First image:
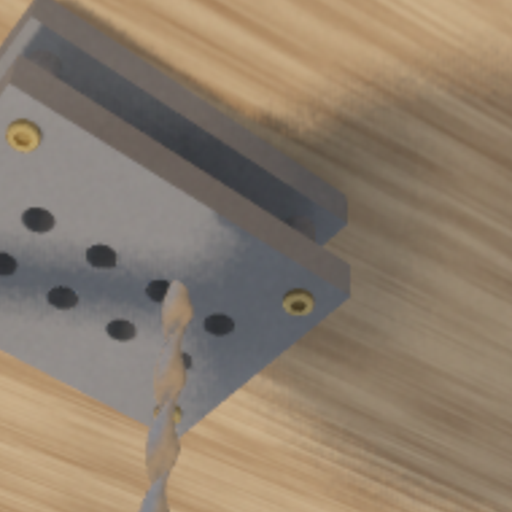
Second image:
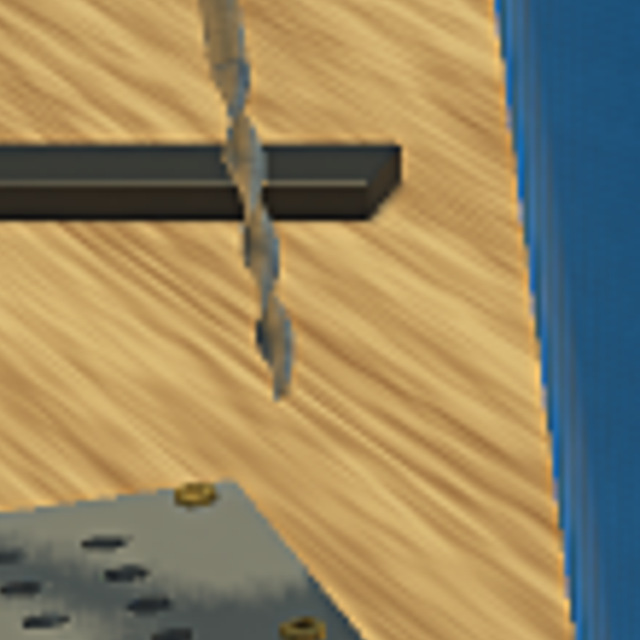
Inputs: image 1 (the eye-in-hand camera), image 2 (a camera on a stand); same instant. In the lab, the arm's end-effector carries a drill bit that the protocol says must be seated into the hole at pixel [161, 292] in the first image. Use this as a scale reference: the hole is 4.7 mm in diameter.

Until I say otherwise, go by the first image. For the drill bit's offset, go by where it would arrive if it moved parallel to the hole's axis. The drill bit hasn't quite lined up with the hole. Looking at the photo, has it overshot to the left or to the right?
It has overshot to the right.
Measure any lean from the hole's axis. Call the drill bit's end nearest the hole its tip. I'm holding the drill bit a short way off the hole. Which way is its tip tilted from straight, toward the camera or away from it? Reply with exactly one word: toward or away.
toward
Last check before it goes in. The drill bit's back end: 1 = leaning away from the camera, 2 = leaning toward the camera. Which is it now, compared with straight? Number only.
1
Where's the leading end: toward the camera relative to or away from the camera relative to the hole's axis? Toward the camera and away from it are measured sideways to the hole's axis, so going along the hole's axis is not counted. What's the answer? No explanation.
toward
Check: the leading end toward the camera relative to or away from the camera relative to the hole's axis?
toward
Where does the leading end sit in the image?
[180, 290]
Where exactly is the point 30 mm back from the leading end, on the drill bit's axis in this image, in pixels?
[157, 496]
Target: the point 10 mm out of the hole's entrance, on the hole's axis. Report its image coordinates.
[155, 339]
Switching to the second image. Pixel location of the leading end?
[283, 392]
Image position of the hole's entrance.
[149, 604]
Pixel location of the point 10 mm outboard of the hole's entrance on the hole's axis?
[143, 512]
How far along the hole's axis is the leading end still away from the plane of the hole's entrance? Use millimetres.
18.4 mm
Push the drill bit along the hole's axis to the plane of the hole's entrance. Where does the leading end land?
[295, 560]
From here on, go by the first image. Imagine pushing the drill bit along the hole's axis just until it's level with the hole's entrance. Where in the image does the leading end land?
[190, 199]
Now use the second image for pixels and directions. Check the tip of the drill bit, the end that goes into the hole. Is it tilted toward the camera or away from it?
Away from it
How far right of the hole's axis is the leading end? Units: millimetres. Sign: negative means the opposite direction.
15.2
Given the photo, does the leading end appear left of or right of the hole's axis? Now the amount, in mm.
right, 15.2 mm
